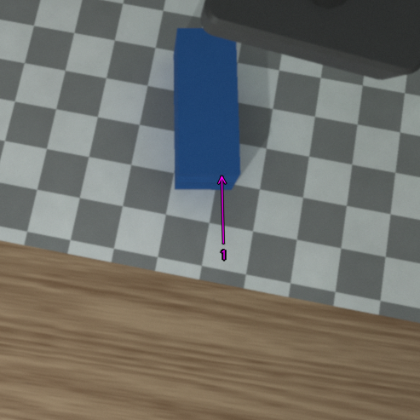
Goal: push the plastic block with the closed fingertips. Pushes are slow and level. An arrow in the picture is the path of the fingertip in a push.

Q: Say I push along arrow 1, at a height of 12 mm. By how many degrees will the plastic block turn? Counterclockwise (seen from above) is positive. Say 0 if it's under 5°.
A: 0
